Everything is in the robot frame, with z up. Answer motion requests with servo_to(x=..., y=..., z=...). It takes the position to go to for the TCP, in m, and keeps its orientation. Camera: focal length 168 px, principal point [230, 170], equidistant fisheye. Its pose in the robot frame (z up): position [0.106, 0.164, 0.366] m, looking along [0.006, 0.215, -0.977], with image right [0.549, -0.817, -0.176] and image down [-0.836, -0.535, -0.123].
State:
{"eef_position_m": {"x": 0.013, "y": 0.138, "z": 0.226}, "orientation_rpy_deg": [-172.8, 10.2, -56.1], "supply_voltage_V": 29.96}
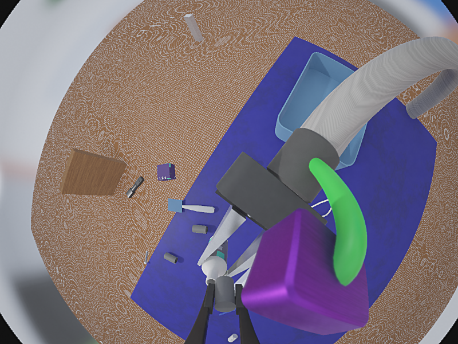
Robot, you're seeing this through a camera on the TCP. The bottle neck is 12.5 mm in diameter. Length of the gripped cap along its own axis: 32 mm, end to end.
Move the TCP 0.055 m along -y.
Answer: servo_to(x=0.013, y=0.083, z=0.226)

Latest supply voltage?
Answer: 29.96 V
